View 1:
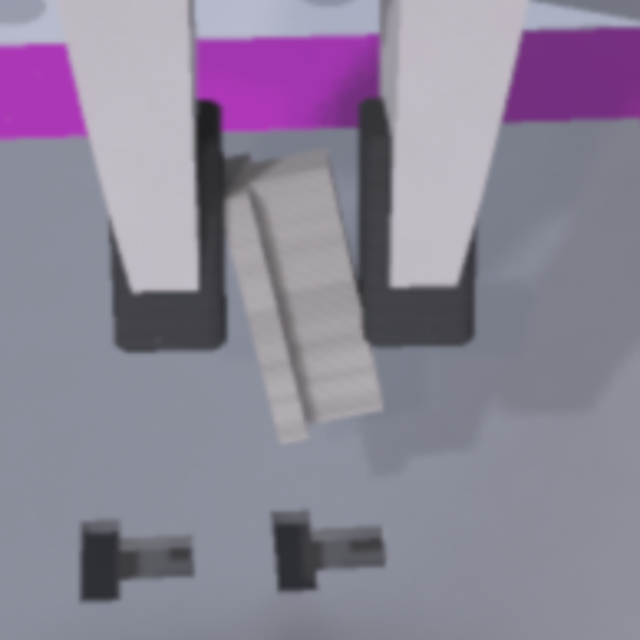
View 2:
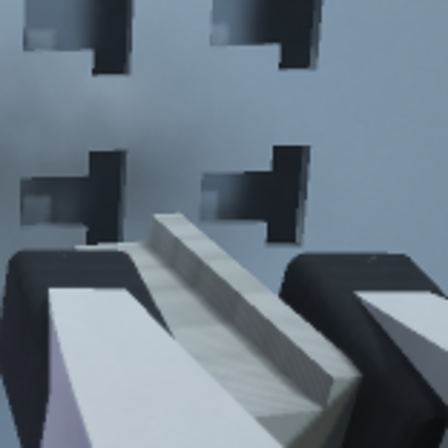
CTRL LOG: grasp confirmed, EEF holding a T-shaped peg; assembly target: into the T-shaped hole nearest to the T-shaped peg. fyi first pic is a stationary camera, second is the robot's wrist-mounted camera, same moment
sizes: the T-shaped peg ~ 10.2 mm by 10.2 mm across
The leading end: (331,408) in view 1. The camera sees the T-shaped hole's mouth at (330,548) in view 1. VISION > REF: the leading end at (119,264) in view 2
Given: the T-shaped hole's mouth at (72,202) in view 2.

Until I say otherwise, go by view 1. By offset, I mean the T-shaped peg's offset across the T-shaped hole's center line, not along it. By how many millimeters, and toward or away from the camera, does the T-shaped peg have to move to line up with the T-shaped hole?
2 mm toward the camera.
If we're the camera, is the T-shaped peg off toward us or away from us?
away from us
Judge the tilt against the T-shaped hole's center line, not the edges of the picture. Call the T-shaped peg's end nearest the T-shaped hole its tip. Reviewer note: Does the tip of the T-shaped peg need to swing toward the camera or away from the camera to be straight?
The tip needs to swing 13° away from the camera.
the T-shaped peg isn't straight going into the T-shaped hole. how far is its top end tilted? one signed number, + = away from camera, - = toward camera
+13°
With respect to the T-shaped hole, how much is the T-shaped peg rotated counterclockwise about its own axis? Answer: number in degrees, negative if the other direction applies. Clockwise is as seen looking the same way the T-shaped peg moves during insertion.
-2
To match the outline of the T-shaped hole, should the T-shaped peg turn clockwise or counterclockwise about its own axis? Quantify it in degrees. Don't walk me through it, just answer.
2° counterclockwise
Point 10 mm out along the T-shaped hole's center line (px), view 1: (331,477)
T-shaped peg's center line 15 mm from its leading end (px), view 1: (298,271)
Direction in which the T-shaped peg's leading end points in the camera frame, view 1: [0.20, 0.88, 0.43]
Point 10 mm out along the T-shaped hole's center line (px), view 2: (97,225)
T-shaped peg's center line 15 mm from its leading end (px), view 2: (207,354)
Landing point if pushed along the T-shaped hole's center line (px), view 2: (71,218)
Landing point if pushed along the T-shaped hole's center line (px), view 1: (328,535)
